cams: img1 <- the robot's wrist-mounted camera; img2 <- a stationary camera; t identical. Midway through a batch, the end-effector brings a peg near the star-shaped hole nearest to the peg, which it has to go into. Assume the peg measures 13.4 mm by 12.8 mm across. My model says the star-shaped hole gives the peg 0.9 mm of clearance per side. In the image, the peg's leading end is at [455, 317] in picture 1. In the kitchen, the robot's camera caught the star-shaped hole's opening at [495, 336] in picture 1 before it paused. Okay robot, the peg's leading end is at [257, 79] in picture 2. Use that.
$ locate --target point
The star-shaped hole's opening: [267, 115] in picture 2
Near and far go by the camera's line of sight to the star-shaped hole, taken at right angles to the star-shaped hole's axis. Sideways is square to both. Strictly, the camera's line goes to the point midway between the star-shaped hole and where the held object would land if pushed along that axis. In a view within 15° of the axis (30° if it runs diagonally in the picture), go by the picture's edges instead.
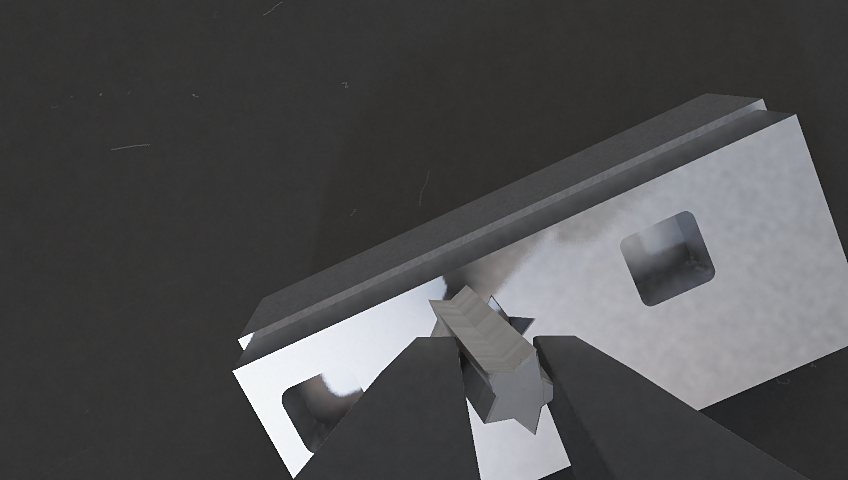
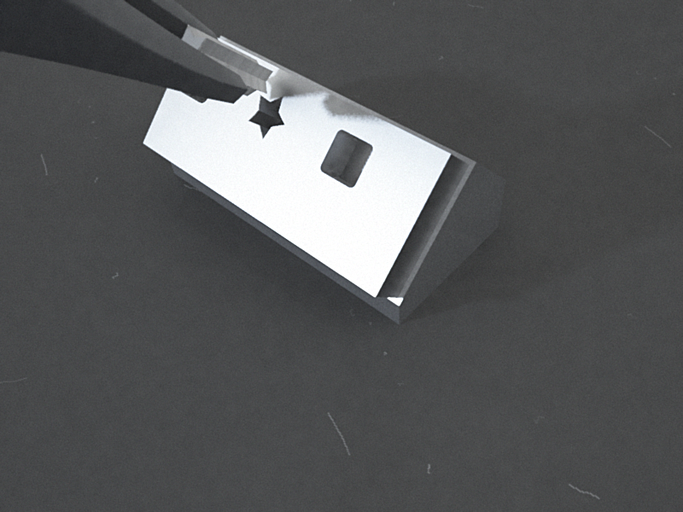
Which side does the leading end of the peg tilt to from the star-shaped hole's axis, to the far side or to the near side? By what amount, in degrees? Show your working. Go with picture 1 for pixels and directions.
Leading end at [455, 317]
30 mm back along its center line: [497, 366]
If it were straight, that would be at [468, 377]
The difference has a component of 2.2 px to the near side
At about 5.74 px/mm, that's 2.2 / 5.74 = 0.4 mm
Its rear end leans asin(0.4 / 30) = 1° that way, so its leading end points to the far side
Final answer: far side, 1 deg
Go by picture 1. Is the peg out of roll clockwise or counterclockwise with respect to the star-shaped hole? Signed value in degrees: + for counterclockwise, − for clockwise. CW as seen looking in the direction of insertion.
-25
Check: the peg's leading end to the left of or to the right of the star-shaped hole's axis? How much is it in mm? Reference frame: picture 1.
left, 6.9 mm
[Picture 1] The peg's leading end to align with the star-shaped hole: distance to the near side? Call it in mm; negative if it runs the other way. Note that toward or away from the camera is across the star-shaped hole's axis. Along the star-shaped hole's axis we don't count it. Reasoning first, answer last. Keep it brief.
Picture 1: leading end at [455, 317], star-shaped hole at [495, 336]
Picture 2: leading end at [257, 79], star-shaped hole at [267, 115]
Let g be the gap along the axis, d the offset away from picture 1's camera, and s the offset to the right in picture 1
s ≈ -6.9 mm
In picture 1 it looks -6.1 mm out along the axis: 0.36 g + 0.93 d + 0.05 s = -6.1
In picture 2 it looks 8.1 mm out along the axis: 0.64 g + 0.18 d - 0.75 s = 8.1
Solving: g = 7.1 mm, d = -8.9 mm
Final answer: -8.9
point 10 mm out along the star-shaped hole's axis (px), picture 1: [501, 353]
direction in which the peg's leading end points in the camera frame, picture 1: [-0.19, -0.16, 0.97]
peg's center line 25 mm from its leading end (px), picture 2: [219, 62]
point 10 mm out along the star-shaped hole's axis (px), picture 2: [250, 108]
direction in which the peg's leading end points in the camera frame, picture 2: [0.38, -0.01, 0.92]
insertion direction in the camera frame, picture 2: [0.51, 0.08, 0.86]
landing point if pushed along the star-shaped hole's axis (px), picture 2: [269, 85]
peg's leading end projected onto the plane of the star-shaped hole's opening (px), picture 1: [453, 306]
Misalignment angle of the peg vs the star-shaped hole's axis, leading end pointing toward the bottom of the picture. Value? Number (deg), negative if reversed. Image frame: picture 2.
-1
